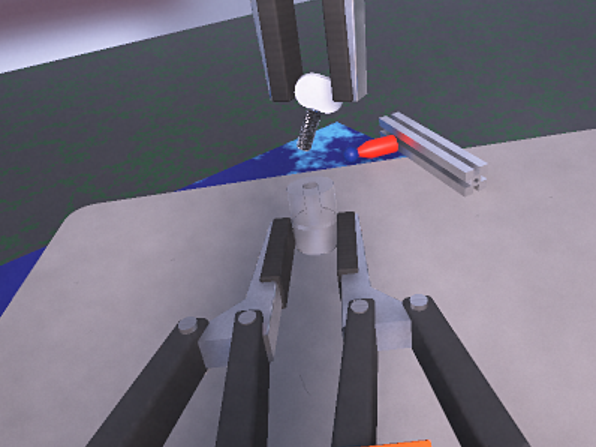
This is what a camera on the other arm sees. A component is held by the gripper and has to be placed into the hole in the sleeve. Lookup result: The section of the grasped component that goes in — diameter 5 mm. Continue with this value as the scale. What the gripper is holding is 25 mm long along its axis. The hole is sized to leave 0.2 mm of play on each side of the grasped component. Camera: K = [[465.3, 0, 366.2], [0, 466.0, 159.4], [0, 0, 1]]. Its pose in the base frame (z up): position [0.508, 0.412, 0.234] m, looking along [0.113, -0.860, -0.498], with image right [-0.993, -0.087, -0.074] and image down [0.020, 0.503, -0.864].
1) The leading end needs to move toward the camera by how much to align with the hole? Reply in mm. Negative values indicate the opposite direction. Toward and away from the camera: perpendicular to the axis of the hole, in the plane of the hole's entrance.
-1.1

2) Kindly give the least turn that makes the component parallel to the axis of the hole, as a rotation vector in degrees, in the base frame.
[3, 23, 3]

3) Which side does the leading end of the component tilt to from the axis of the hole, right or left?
left

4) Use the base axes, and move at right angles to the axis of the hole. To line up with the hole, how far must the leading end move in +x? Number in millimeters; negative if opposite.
-0.3

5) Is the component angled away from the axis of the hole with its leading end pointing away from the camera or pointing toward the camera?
away
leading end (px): (303, 147)
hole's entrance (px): (310, 185)
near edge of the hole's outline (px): (310, 188)
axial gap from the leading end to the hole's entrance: 14.2 mm
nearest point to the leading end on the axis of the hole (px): (305, 146)
